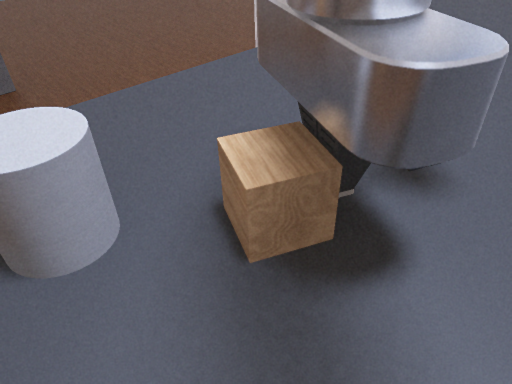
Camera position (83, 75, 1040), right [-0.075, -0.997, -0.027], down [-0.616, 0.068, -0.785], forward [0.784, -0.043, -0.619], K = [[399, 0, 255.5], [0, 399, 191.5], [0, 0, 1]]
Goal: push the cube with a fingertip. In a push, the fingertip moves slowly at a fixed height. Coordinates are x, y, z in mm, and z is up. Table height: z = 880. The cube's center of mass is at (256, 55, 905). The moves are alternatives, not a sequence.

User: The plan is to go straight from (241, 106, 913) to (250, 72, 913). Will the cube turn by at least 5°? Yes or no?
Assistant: No

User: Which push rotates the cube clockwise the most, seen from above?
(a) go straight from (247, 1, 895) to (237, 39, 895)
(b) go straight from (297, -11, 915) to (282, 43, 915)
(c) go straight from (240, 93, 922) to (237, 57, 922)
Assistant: (a)
